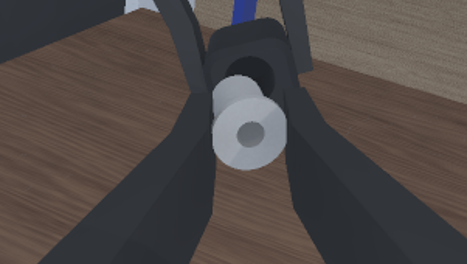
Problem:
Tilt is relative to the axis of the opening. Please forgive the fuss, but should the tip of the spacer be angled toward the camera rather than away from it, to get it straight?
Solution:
No

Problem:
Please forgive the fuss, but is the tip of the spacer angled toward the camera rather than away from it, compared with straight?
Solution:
Yes

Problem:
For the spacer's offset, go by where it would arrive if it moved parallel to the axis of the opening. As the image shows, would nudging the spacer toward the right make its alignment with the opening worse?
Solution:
No

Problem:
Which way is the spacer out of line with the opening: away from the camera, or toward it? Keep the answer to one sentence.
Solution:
It is out of line toward the camera.

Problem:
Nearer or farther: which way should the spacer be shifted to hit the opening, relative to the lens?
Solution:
Farther

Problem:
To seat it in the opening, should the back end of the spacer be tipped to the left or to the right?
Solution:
left
